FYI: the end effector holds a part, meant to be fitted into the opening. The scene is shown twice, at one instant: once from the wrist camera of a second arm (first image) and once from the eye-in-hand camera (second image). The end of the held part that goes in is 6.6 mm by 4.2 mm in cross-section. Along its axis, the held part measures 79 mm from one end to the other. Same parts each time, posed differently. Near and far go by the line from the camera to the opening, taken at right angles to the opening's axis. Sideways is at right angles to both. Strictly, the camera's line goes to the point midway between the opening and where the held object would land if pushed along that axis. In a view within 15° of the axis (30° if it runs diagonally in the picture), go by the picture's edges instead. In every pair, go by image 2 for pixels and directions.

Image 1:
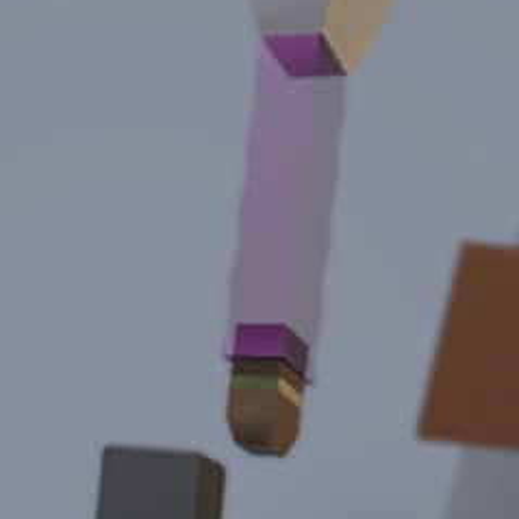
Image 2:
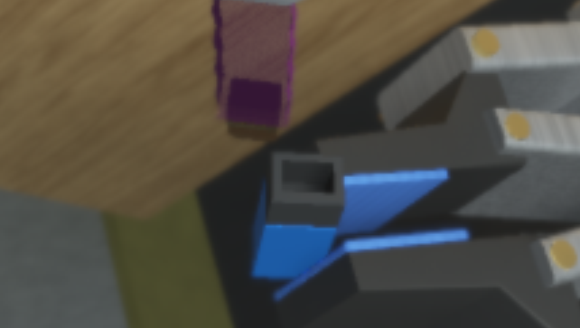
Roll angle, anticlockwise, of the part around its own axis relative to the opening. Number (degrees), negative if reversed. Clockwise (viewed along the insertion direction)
-8

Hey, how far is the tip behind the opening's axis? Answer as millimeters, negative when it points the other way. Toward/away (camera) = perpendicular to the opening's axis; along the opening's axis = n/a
4.0

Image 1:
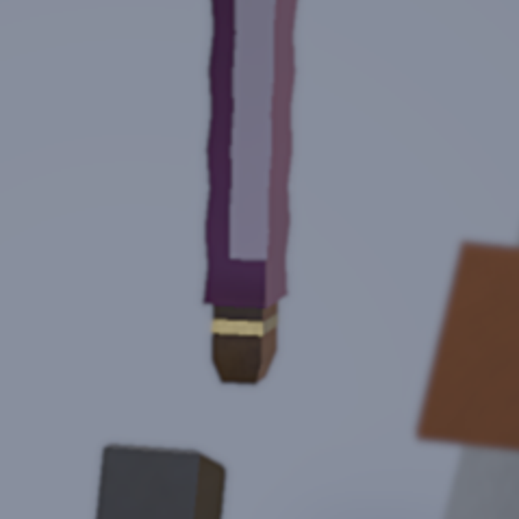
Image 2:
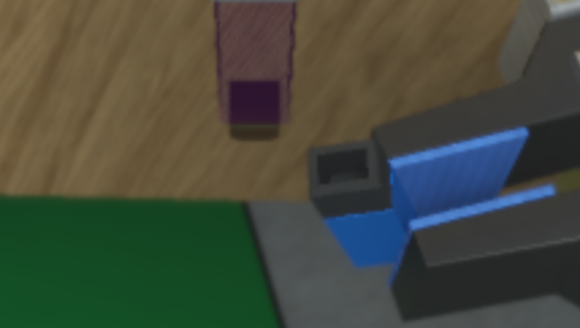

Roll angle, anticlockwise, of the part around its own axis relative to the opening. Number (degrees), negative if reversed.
0

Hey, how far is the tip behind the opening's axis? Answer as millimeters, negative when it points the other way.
7.6

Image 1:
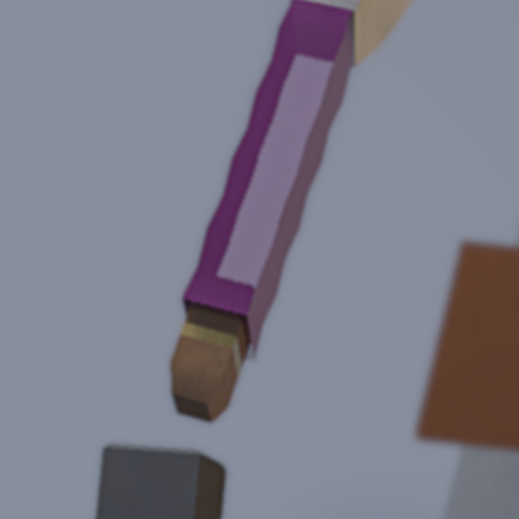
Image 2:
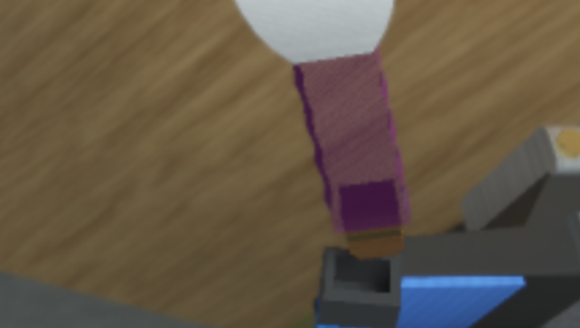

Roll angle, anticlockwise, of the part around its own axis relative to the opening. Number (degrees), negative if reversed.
5

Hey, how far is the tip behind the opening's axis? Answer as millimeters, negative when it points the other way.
2.2

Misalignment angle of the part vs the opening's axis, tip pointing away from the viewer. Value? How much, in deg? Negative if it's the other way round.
-9

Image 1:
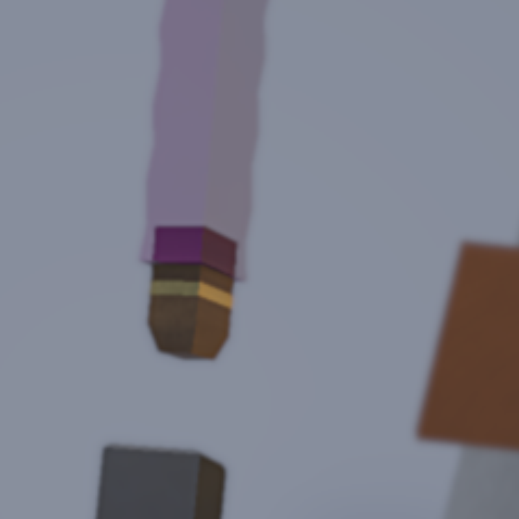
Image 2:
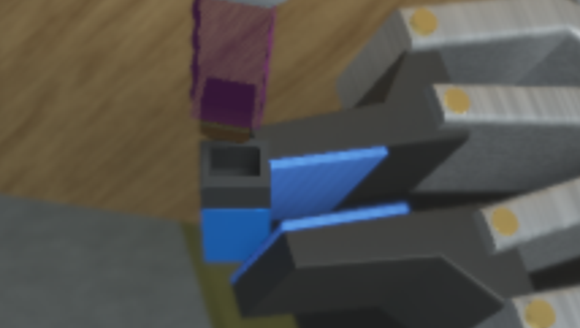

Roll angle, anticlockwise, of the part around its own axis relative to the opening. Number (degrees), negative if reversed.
-11

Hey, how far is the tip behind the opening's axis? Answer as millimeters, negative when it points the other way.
0.5

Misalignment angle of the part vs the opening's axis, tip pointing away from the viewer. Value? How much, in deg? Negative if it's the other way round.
0
